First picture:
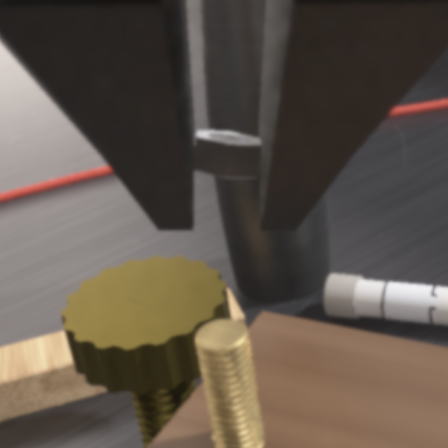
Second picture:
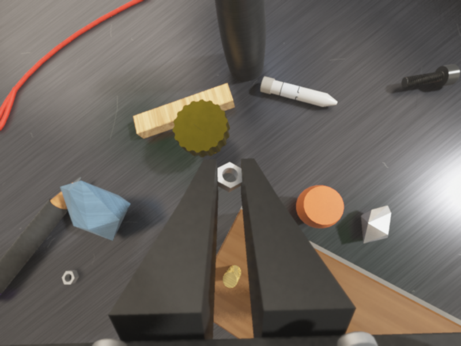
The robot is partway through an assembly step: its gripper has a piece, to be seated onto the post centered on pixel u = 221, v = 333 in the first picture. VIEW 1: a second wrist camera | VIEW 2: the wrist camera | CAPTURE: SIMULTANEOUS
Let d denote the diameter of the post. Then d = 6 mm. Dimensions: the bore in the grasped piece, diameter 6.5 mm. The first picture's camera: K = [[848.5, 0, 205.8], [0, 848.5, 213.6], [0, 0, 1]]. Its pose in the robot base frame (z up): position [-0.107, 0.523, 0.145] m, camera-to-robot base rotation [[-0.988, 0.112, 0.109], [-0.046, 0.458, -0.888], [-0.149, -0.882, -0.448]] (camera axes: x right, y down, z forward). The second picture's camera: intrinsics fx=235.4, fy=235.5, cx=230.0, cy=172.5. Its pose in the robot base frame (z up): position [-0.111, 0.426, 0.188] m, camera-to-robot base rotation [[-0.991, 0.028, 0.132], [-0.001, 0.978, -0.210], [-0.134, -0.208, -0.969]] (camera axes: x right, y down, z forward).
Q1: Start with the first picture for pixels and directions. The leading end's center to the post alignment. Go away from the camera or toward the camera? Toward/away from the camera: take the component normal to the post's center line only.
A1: toward
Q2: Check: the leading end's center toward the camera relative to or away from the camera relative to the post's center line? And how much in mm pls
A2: away, 38.6 mm
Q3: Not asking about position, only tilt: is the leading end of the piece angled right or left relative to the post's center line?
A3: left
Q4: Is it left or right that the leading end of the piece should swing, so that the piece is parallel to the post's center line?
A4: right
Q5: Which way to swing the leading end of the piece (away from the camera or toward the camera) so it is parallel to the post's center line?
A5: away
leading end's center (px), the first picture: (224, 171)
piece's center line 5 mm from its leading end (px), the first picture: (229, 138)
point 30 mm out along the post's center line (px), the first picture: (175, 70)
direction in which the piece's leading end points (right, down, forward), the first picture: [-0.13, 0.96, 0.25]
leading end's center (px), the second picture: (228, 179)
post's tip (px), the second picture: (229, 279)
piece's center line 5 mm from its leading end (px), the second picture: (230, 174)
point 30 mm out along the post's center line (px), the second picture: (214, 306)
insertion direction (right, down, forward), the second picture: [0.13, 0.21, 0.97]
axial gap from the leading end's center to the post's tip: 1.9 mm
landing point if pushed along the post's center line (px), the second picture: (229, 180)
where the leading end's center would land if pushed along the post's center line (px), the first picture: (226, 182)
